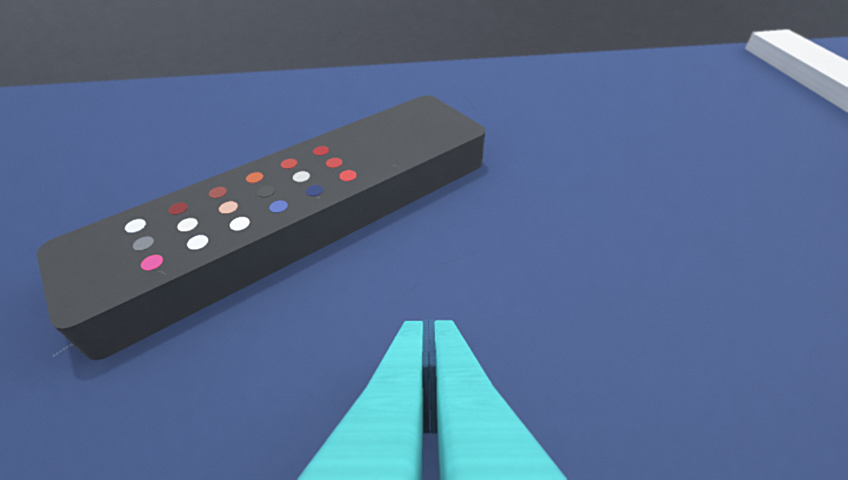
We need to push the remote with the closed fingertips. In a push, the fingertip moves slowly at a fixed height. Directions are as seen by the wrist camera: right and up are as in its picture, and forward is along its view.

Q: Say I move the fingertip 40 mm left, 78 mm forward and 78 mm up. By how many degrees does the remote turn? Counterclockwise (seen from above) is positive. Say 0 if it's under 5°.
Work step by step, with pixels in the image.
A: The push goes from [428, 345] to [347, 151].
In the image, it goes mostly up.
The center of mass is at [297, 198].
The push's line passes right of the center of mass.
Pushing up, right of the center of mass, turns it counterclockwise.
Answer: 29

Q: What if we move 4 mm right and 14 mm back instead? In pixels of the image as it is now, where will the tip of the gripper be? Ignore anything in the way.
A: [442, 356]

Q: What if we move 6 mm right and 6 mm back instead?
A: [448, 350]

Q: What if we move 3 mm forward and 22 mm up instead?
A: [428, 275]
